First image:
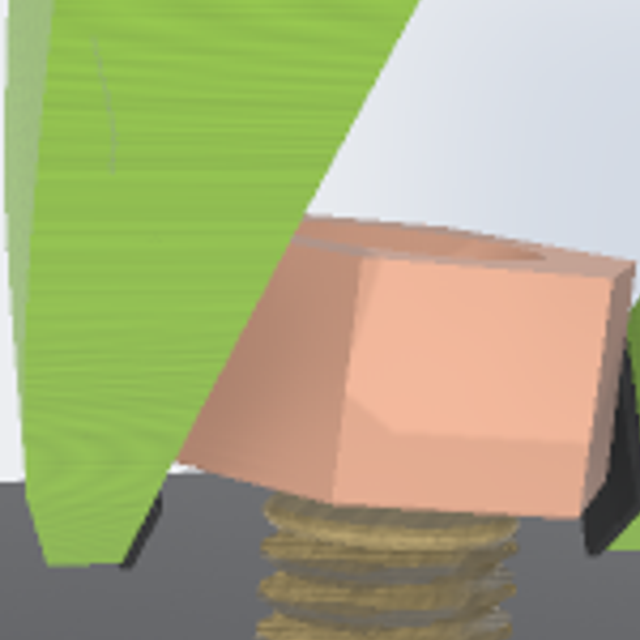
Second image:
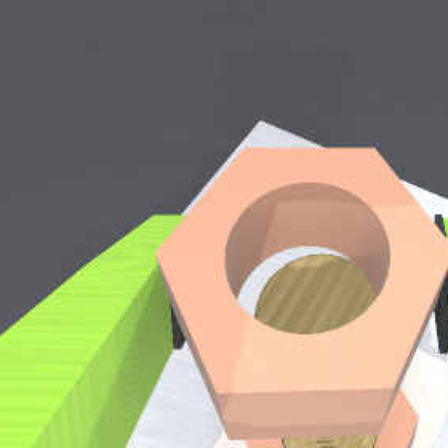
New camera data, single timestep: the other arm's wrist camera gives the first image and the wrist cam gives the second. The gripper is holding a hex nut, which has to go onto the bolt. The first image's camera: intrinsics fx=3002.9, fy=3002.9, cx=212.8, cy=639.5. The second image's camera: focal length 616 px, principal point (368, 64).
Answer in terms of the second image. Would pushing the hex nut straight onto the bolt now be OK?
Not yet. Tilt the hex nut's top 4° left, pivoting on its leading end. Move the hex nut 0.21 cm right and 0.11 cm farther from the camera. Then slide it straight on.

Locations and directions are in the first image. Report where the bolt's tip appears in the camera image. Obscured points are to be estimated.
(391, 504)

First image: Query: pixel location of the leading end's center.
(378, 469)

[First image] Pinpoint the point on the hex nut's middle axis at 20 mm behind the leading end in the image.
(406, 245)

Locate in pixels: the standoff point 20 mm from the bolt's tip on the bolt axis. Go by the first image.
(405, 282)

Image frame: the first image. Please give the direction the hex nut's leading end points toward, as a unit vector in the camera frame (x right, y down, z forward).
[-0.11, 0.97, 0.22]

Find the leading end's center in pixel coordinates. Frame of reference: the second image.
(307, 311)

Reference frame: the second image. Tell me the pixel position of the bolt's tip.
(319, 311)

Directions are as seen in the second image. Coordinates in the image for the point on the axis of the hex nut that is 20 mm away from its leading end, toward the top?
(308, 252)

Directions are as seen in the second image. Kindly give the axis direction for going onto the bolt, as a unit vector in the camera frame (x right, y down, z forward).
[-0.01, 0.72, 0.70]

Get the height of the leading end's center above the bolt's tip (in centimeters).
0.35 cm

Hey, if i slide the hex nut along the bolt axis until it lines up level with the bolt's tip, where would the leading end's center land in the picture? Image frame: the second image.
(308, 319)

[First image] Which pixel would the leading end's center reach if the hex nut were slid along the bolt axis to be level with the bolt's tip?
(375, 507)
